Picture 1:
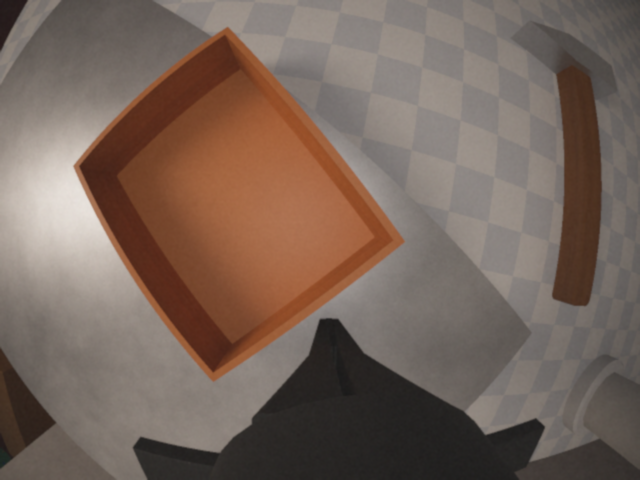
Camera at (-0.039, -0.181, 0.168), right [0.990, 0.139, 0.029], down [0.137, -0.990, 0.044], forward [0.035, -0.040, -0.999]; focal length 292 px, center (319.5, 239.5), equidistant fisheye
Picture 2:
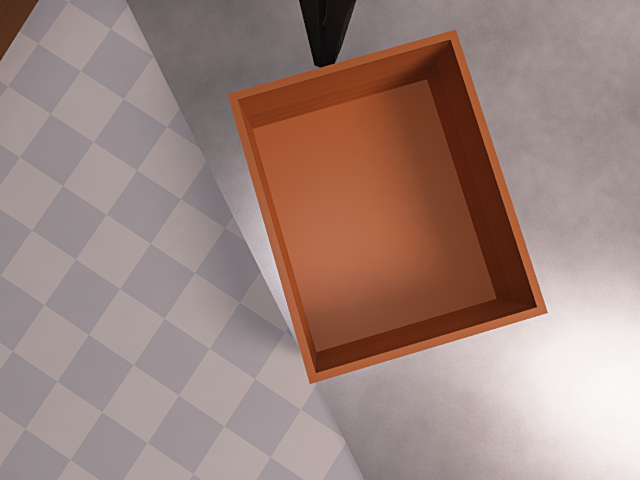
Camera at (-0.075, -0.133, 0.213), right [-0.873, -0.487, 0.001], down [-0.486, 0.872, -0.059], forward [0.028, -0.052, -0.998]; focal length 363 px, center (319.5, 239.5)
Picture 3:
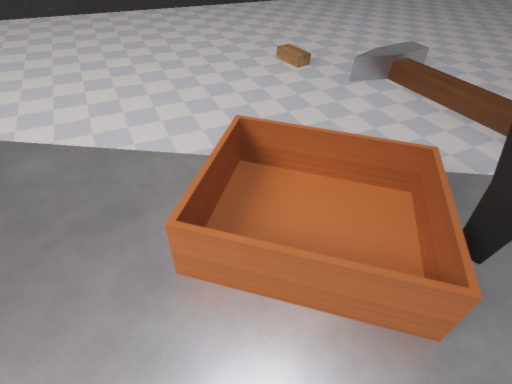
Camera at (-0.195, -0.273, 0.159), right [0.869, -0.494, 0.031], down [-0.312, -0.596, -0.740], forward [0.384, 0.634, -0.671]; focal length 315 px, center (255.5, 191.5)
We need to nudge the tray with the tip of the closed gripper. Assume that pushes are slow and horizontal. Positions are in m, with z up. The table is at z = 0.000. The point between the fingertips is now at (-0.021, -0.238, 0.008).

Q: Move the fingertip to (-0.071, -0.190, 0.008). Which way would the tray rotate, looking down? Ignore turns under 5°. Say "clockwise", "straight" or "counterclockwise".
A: straight
